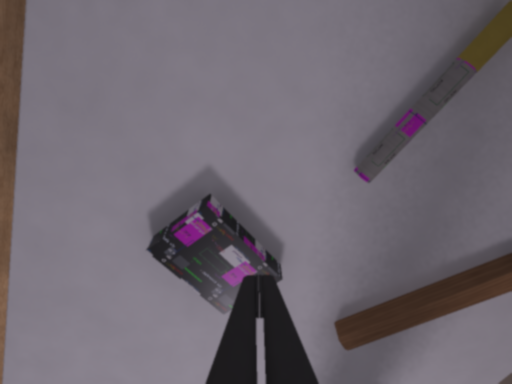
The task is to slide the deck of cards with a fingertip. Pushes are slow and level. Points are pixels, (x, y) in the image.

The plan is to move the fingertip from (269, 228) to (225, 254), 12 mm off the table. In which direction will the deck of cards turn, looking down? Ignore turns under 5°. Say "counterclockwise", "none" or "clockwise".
none
